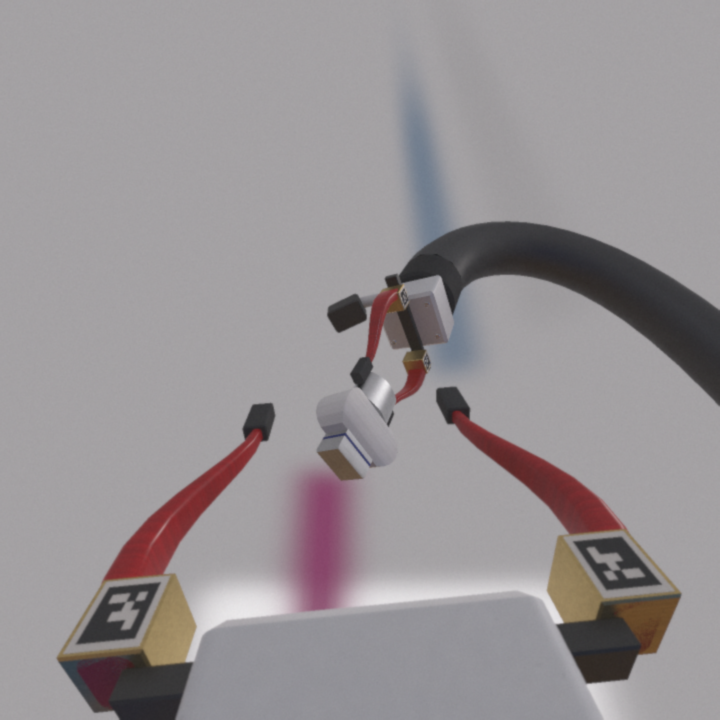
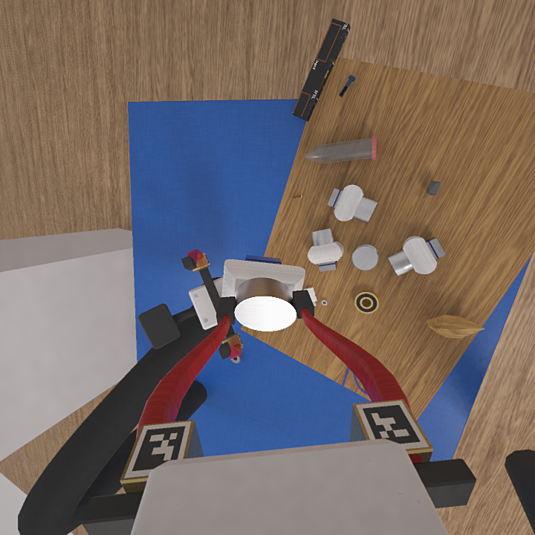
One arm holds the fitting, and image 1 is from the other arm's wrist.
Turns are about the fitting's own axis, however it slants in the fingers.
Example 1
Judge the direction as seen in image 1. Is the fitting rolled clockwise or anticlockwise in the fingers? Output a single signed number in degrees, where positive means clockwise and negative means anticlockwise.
-12
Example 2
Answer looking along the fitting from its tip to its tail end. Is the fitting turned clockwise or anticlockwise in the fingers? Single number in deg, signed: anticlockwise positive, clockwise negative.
12
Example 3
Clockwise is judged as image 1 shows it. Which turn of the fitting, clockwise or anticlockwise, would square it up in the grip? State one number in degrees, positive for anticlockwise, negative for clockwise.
-12
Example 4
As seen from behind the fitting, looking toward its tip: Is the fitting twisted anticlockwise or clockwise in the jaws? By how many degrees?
12 degrees clockwise
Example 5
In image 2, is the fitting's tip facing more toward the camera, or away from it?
away
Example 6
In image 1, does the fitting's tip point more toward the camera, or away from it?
toward
